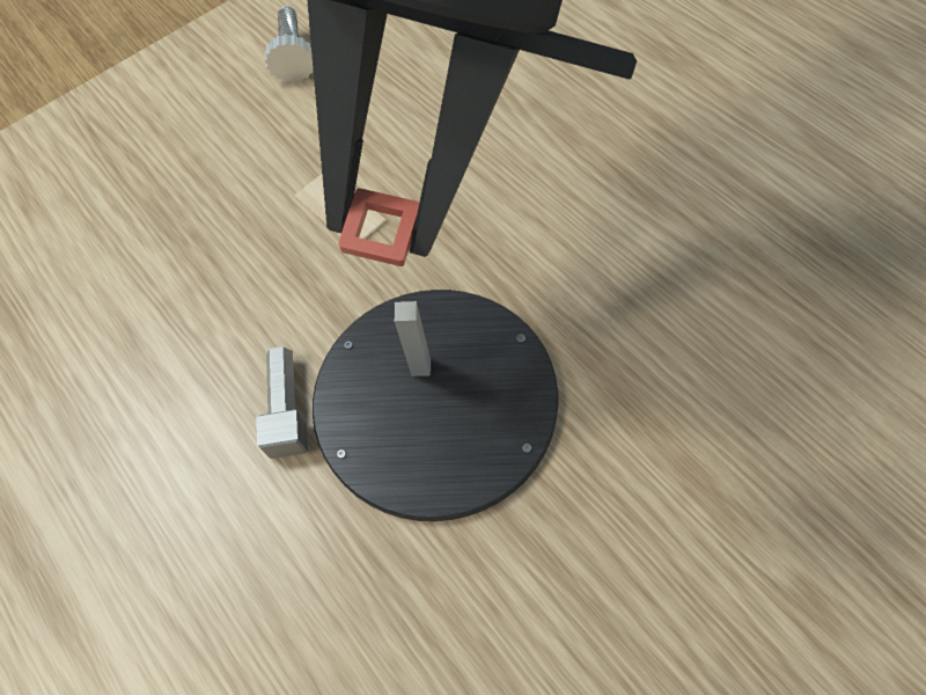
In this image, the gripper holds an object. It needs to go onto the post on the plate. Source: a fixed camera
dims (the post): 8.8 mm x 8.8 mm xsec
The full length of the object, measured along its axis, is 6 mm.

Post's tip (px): [405, 311]
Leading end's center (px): [381, 230]
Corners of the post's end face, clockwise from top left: [394, 302], [416, 301], [415, 320], [394, 321]
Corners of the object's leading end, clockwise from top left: [359, 194], [421, 209], [403, 267], [340, 252]
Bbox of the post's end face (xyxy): [394, 301, 416, 321]
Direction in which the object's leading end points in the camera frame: [0.01, 0.29, 0.96]
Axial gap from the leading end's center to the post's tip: 45.2 mm
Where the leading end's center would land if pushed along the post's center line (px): [399, 294]
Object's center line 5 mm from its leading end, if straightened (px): [378, 222]
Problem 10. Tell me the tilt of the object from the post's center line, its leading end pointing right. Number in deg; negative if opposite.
-1
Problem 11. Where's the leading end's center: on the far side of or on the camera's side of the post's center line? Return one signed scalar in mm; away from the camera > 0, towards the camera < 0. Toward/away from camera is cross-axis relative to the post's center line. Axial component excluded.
+8.4
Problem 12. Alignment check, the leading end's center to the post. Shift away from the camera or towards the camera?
Towards
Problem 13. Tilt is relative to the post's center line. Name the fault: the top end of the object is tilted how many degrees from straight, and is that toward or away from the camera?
10 degrees toward the camera
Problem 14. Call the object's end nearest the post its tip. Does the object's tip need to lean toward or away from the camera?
It needs to lean toward the camera.
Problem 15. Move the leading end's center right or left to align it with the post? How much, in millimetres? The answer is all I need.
Right, 0.6 mm
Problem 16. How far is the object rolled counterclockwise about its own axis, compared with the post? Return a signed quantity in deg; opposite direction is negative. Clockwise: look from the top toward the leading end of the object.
-16
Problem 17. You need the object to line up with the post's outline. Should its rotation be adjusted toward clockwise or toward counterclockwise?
It should be adjusted toward counterclockwise.
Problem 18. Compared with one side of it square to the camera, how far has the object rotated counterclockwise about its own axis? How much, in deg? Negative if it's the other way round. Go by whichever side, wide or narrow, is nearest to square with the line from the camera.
-29
